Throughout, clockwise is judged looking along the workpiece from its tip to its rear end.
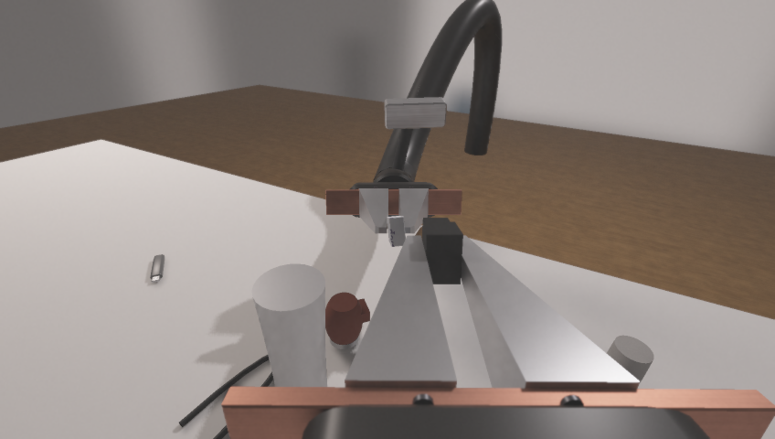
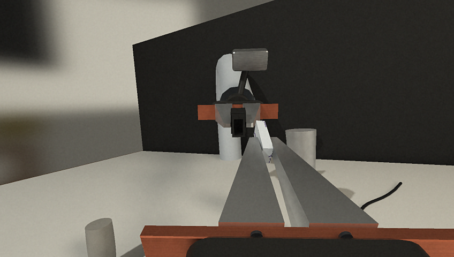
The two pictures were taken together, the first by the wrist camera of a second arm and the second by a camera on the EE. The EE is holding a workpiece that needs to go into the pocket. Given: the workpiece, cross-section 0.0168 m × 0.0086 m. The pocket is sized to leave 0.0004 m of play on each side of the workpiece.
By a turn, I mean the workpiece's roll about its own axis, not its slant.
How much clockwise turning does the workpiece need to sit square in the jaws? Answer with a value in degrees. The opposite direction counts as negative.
5.6

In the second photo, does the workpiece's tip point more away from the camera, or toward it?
away
